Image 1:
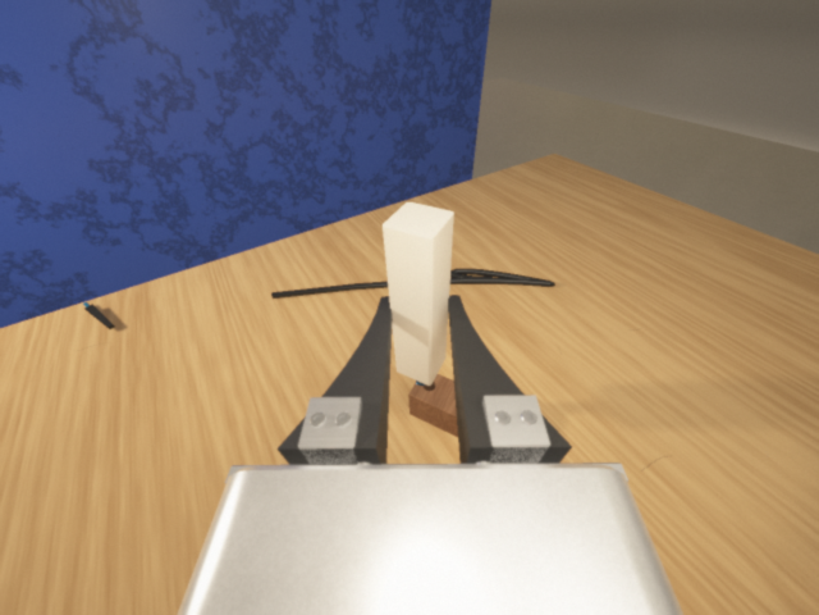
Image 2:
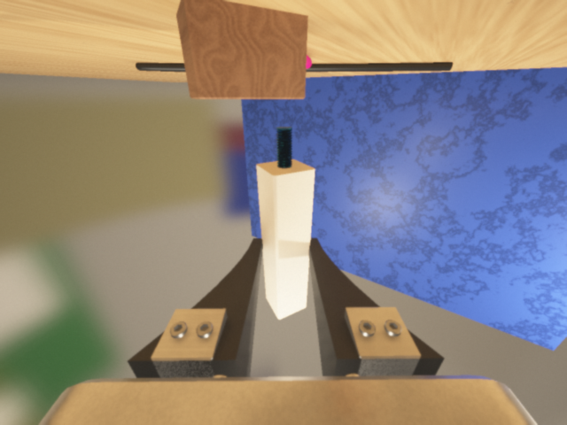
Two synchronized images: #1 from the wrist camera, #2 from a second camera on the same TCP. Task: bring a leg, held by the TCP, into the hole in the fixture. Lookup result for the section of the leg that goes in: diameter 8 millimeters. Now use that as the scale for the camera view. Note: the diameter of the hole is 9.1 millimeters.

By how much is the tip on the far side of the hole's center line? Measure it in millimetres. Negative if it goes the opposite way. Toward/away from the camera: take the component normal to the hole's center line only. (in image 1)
-4.3

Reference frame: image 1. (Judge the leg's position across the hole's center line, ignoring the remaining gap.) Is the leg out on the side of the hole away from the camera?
No

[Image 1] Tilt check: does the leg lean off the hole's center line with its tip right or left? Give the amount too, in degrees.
right, 0.5 degrees

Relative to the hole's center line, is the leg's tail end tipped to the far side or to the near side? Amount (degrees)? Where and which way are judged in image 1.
0.0 degrees

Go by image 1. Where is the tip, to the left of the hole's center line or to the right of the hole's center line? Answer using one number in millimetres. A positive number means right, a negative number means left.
-5.1

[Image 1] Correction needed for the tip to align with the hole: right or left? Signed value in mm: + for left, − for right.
-5.1
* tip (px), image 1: x=421, y=380
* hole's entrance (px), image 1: x=429, y=385
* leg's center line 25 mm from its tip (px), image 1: x=421, y=358
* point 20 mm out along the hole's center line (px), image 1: x=429, y=368
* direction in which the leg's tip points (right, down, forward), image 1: [0.03, 0.71, 0.71]
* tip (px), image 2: x=284, y=127
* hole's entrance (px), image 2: x=273, y=98
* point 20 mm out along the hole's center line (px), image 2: x=274, y=142
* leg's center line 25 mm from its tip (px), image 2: x=284, y=177
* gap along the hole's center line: 12.1 mm
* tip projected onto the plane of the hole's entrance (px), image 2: x=284, y=98
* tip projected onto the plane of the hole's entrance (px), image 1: x=421, y=390
